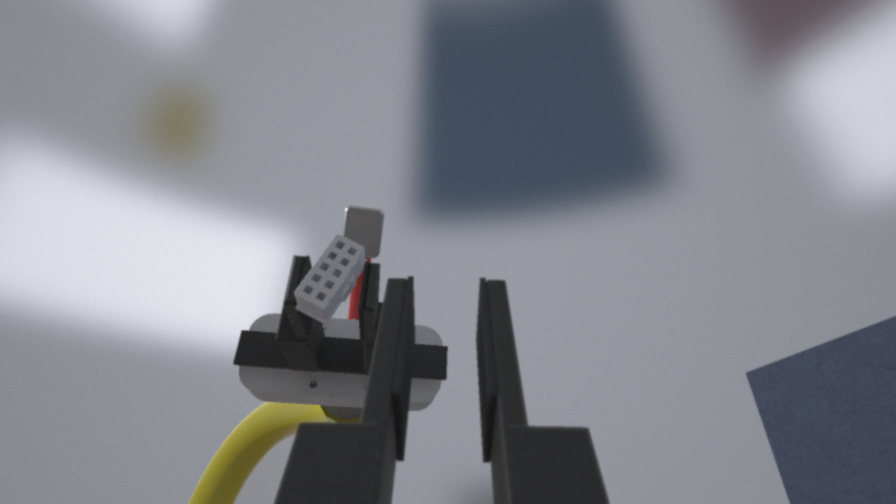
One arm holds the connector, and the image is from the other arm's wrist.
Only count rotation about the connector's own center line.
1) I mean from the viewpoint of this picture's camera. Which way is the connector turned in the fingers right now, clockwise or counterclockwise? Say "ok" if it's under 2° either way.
clockwise
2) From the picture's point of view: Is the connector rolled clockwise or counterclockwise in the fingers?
clockwise
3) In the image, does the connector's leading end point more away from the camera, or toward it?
toward
